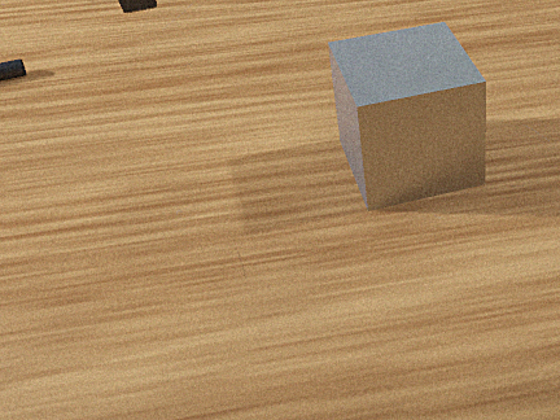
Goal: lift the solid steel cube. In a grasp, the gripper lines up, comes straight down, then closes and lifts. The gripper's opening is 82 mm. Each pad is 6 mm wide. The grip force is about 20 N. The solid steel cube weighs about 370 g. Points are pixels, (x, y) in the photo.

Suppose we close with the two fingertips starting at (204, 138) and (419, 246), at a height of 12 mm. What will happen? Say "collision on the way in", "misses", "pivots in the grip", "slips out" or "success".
misses
